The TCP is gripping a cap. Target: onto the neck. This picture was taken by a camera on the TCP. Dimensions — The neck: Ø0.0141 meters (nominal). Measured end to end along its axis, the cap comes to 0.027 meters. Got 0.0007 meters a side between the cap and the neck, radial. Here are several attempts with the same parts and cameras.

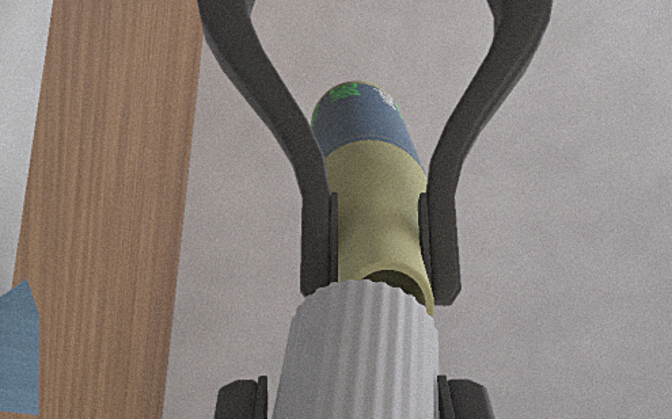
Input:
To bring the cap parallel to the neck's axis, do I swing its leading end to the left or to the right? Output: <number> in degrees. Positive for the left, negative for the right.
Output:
9
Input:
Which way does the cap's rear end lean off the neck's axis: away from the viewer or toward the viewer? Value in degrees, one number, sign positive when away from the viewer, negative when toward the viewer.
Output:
17
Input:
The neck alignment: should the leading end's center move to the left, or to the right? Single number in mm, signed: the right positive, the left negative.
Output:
4
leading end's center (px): (363, 337)
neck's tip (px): (387, 306)
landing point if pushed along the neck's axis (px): (361, 311)

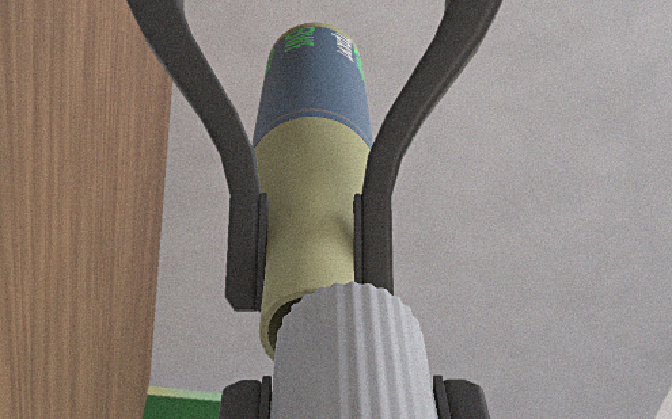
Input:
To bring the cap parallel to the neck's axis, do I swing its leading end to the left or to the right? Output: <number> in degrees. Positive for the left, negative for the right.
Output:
0
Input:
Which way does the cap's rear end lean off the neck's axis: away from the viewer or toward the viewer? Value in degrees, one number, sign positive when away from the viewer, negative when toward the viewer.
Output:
0
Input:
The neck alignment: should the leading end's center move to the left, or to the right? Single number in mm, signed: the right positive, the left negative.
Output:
-6
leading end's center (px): (349, 347)
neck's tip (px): (308, 332)
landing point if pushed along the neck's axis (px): (349, 338)

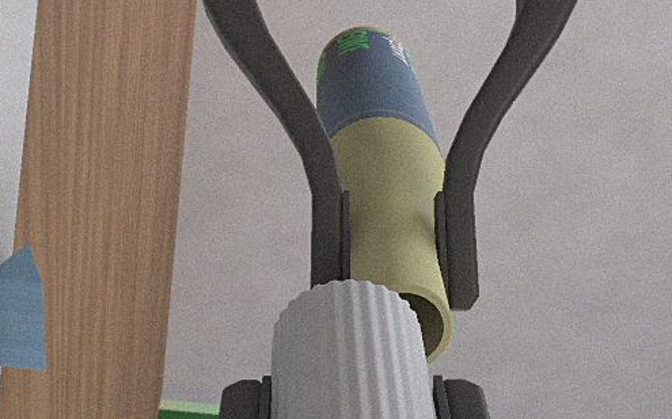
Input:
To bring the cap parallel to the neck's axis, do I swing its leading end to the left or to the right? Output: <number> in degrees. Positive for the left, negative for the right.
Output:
-1
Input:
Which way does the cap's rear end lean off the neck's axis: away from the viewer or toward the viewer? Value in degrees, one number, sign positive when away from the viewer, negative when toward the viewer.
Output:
9
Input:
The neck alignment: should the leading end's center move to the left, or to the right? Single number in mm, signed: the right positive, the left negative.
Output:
8
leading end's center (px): (346, 338)
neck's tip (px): (403, 329)
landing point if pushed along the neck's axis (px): (346, 330)

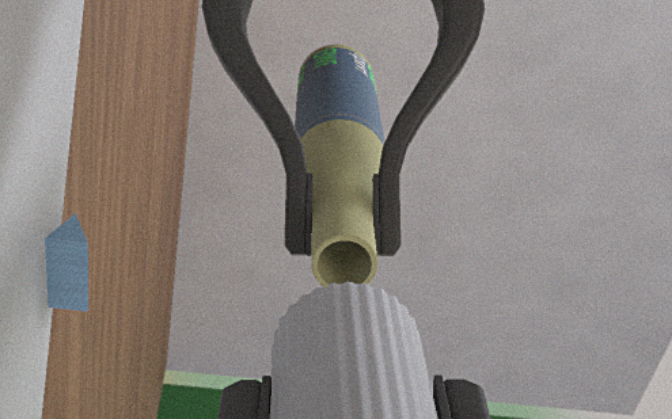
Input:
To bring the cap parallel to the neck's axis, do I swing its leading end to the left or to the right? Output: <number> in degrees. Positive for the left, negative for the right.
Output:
-2
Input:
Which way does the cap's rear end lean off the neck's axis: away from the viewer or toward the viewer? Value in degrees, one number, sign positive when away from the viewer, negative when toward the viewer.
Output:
0
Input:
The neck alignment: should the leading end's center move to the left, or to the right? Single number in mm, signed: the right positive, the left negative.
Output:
0
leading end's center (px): (346, 347)
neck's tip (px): (344, 264)
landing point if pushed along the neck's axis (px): (338, 165)

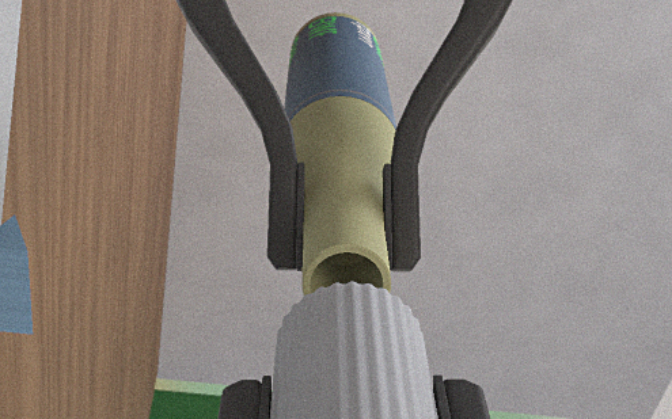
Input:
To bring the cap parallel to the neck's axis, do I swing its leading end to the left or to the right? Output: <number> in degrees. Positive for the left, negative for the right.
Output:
0
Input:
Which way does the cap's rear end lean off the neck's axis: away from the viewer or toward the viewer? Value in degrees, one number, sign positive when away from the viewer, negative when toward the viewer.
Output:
0
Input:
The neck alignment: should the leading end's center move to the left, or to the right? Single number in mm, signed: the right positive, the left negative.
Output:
0
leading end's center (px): (349, 347)
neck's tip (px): (346, 285)
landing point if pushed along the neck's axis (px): (346, 285)

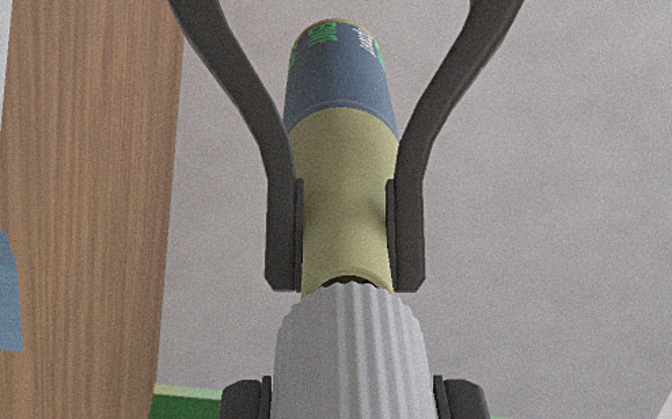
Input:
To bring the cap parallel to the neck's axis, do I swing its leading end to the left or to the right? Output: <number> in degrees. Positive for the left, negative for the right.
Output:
0
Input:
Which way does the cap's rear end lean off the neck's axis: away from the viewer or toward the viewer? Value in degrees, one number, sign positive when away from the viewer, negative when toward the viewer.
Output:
0
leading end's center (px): (349, 347)
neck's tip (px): (347, 309)
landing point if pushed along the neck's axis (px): (347, 312)

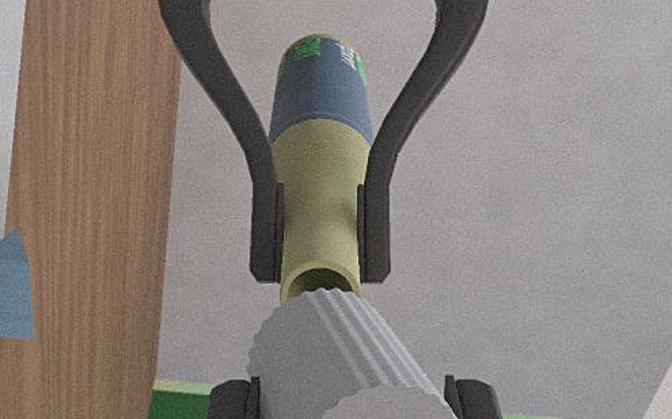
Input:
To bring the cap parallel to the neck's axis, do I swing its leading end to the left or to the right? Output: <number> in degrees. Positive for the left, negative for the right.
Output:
-15
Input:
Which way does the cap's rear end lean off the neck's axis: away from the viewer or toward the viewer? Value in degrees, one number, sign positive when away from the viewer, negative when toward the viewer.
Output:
-10
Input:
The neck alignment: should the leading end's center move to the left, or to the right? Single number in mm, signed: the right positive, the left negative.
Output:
0
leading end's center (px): (320, 359)
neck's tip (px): (320, 297)
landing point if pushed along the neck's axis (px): (320, 256)

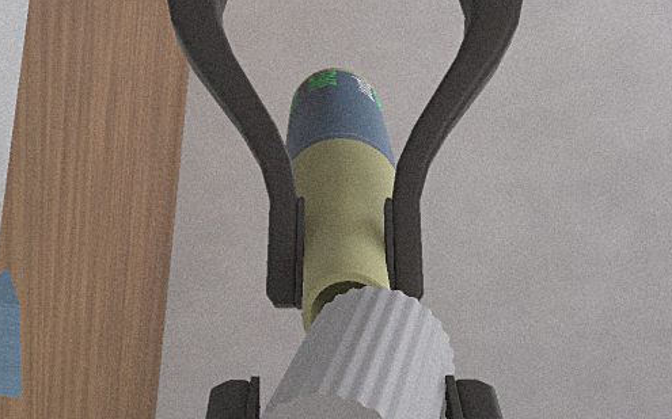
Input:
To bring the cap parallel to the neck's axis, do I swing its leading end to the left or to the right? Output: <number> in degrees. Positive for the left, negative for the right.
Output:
15
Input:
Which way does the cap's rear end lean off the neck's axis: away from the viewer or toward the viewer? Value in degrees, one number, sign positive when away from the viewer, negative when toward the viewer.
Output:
-2
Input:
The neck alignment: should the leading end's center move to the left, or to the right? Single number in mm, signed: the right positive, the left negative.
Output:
-4
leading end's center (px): (380, 356)
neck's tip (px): (347, 316)
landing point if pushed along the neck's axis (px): (375, 315)
